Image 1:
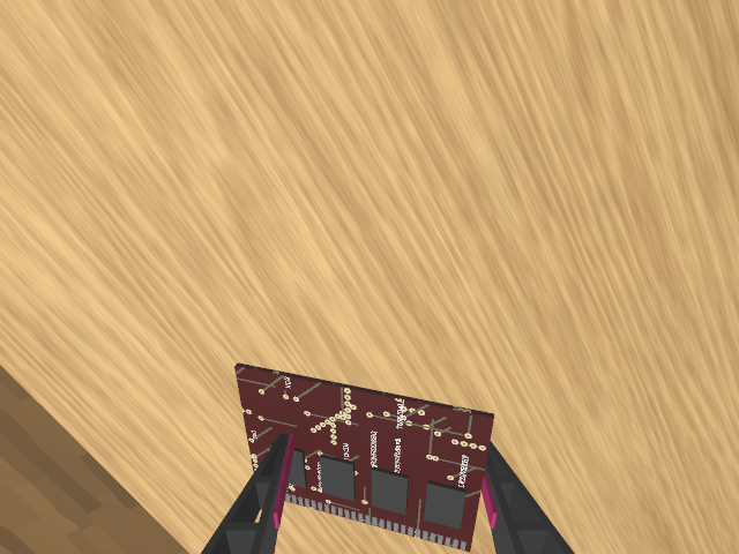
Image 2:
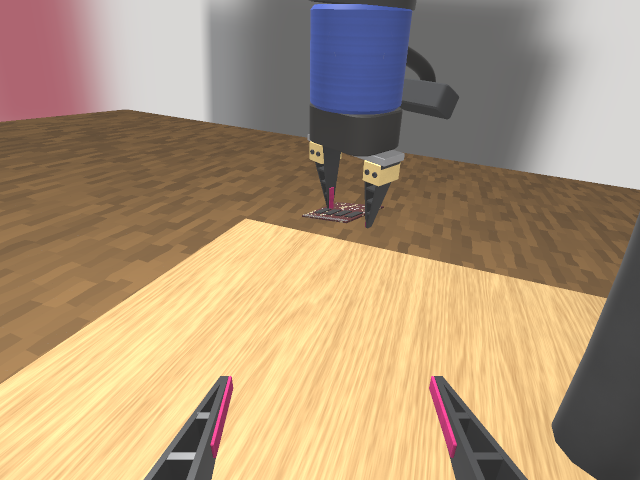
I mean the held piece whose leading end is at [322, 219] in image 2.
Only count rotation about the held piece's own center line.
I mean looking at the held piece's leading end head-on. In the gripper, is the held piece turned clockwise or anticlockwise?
Anticlockwise
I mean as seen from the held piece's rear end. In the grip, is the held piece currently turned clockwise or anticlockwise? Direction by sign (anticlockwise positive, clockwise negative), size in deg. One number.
-16
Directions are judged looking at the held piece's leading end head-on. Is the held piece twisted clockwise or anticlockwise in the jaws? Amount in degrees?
Anticlockwise, 16 degrees
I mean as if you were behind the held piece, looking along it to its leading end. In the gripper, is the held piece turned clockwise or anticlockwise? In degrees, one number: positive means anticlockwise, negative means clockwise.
-16
